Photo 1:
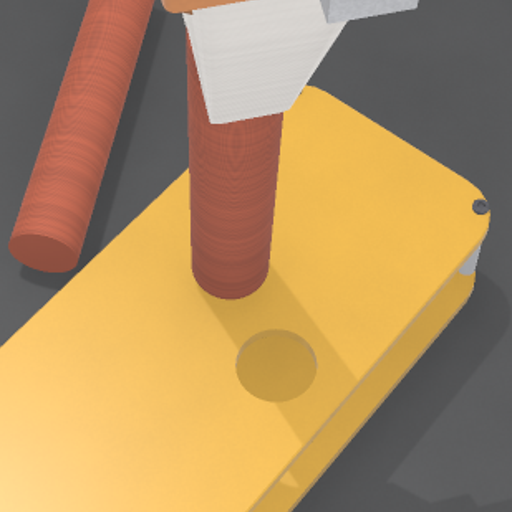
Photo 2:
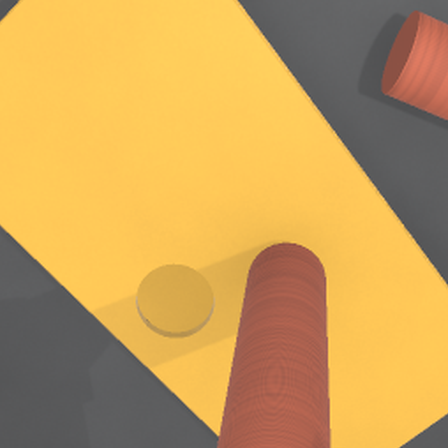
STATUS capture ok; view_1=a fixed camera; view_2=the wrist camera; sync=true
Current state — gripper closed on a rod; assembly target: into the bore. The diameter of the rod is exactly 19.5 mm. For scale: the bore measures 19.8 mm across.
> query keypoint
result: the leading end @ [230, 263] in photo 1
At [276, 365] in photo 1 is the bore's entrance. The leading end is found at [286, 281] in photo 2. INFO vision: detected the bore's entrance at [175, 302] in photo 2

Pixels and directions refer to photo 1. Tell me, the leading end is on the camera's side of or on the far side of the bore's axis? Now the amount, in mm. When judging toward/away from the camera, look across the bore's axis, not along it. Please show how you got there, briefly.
Photo 1: leading end at [230, 263], bore at [276, 365]
Photo 2: leading end at [286, 281], bore at [175, 302]
Let g be the gap along the axis, d the offset away from photo 1's camera, and s the offset to the right in photo 1
s ≈ -11.3 mm
In photo 1 it looks 24.8 mm out along the axis: 0.46 g + 0.89 d + 0.03 s = 24.8
In photo 2 it looks 27.4 mm across the axis (right is positive): 0.99 d - 0.11 s = 27.4
Solving: g = 3.5 mm, d = 26.4 mm
=> 26.4 mm to the far side
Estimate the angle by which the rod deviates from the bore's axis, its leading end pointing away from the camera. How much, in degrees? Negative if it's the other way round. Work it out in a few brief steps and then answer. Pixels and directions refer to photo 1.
If it were straight, the rod would be seen about 32° from end-on
It's seen about 24° from end-on
Its tail end leans 32 - 24 = 8° towards the camera, so its leading end points away from the camera
=> 8
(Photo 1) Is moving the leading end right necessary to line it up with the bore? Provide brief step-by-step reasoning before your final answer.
Leading end at [230, 263], bore at [276, 365]
Gap along the axis ≈ 4.0 mm
Pushed straight in, it lands at [230, 272]
Its miss has a component of 45.8 px left
Scale that way ≈ 4.04 px/mm
Offset = 45.8 / 4.04 = 11.3 mm
=> yes
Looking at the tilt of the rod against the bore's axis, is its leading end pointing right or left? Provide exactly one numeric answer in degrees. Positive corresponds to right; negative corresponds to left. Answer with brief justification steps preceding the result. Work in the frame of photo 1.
Leading end at [230, 263]
50 mm back along its center line: [233, 169]
If it were straight, that would be at [227, 145]
The difference has a component of 6.7 px right
At about 4.54 px/mm, that's 6.7 / 4.54 = 1.5 mm
Its tail end leans asin(1.5 / 50) = 2° that way, so its leading end points left
=> -2
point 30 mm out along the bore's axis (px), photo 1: [278, 302]
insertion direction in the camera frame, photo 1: [-0.02, 0.59, 0.80]
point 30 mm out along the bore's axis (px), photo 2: [174, 352]
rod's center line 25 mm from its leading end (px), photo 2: [283, 322]
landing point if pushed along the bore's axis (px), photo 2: [285, 275]
